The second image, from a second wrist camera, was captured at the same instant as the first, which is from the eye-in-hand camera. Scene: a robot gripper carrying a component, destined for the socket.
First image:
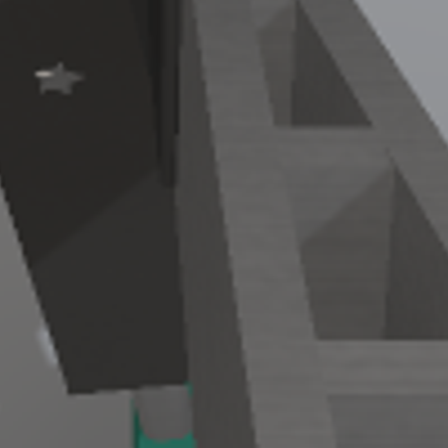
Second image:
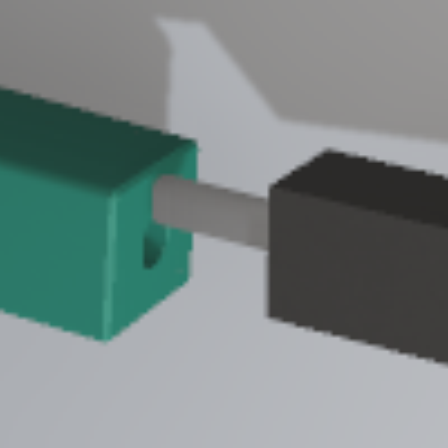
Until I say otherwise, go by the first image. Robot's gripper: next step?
Swing the component's tail end 4 degrees to the right and 3 degrees away from the viewer, pivoting on its tip. Move the component 4 mm to the right. Then push it straight in.
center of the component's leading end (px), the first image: (168, 423)
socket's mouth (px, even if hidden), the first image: (220, 421)
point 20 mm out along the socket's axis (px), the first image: (199, 248)
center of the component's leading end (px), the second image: (161, 198)
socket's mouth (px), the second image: (155, 240)
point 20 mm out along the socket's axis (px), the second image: (395, 309)
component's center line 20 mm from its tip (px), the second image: (398, 256)
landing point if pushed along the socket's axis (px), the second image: (156, 197)
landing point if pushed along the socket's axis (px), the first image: (169, 426)
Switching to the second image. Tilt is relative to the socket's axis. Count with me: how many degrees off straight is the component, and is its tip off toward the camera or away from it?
5 degrees, away from the camera.
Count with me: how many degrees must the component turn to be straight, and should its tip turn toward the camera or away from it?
5 degrees, toward the camera.
